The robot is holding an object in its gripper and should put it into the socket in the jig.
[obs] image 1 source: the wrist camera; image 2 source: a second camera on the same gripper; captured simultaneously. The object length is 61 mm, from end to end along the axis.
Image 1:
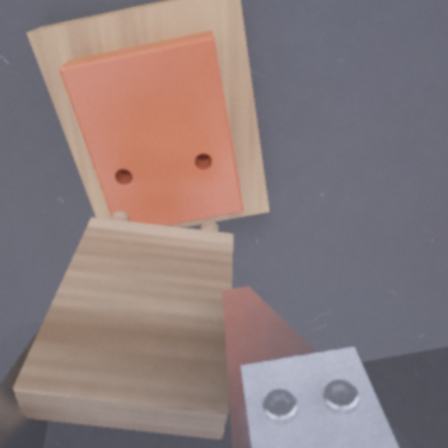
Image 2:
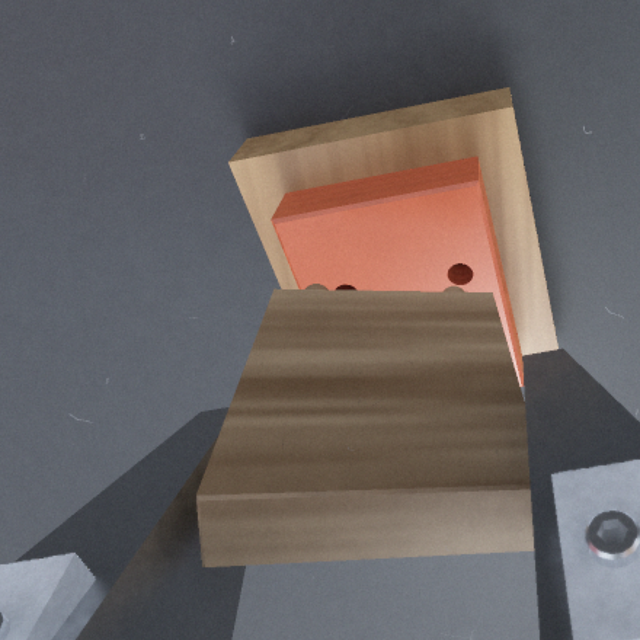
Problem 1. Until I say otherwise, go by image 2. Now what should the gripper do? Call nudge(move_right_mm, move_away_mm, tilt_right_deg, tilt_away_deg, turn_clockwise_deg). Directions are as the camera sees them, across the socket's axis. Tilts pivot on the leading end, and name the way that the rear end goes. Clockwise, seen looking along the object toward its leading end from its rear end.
nudge(3.2, 9.0, -4, 8, -17)

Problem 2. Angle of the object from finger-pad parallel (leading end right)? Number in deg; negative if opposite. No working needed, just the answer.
-7

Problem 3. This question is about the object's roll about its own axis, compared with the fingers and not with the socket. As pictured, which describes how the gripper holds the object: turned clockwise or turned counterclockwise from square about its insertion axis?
It's held turned clockwise from square.

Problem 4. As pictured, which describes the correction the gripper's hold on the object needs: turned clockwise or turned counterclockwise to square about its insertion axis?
It needs to be turned counterclockwise.
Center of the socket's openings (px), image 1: x=163, y=169
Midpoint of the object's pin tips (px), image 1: x=166, y=221
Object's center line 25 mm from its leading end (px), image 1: x=152, y=280
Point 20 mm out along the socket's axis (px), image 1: x=159, y=197
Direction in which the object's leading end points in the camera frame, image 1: [0.06, -0.60, 0.80]
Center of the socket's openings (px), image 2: x=403, y=284
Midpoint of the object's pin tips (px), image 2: x=386, y=295
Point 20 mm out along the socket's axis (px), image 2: x=394, y=338
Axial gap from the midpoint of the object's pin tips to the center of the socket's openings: 18 mm
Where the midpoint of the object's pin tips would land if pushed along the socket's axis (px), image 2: x=394, y=250
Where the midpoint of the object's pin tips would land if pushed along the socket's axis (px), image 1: x=168, y=194
